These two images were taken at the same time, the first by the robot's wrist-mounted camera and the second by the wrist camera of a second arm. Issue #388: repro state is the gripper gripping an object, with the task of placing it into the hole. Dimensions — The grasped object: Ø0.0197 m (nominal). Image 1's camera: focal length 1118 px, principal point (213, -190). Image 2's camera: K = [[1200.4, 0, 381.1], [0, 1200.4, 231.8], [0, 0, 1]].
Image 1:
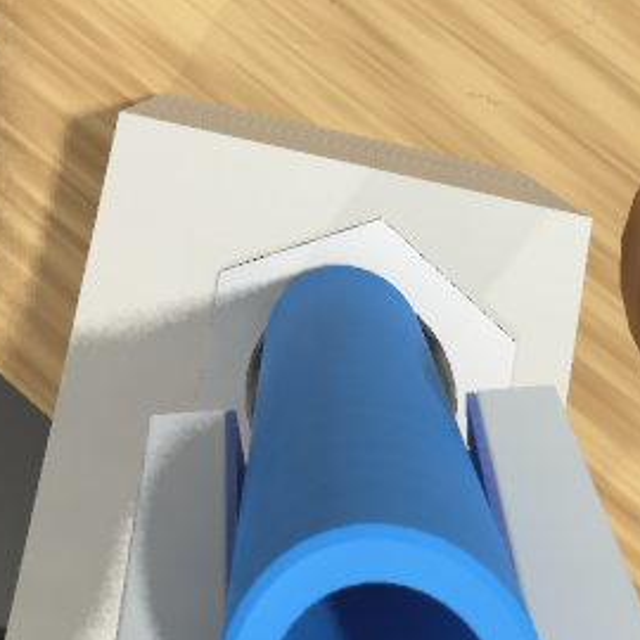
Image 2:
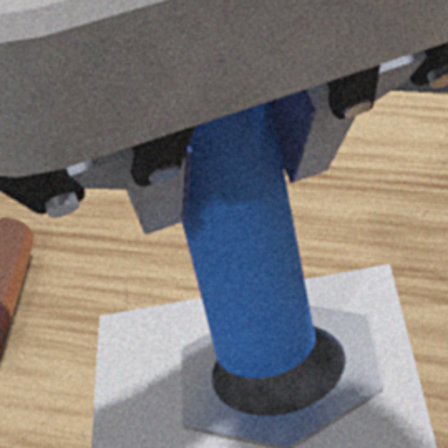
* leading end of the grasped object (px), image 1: (344, 349)
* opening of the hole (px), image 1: (350, 397)
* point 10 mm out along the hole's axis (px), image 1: (353, 425)
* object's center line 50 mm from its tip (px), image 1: (363, 524)
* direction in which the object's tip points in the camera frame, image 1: [0.08, 0.19, 0.98]
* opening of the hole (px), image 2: (278, 367)
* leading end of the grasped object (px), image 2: (265, 343)
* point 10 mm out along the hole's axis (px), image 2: (270, 328)
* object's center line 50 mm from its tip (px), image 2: (216, 124)
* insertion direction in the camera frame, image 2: [0.11, 0.80, 0.59]
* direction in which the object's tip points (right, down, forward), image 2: [0.11, 0.80, 0.59]
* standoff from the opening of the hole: 1.7 mm
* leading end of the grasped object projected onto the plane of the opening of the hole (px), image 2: (266, 349)
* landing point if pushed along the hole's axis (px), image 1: (343, 345)

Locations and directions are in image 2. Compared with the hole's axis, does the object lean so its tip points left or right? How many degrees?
0°

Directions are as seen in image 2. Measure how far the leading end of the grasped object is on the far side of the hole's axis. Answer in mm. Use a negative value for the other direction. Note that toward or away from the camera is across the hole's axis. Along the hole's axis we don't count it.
5.9

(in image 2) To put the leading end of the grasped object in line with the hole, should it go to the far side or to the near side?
near side

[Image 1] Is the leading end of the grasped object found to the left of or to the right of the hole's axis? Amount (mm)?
left, 0.1 mm
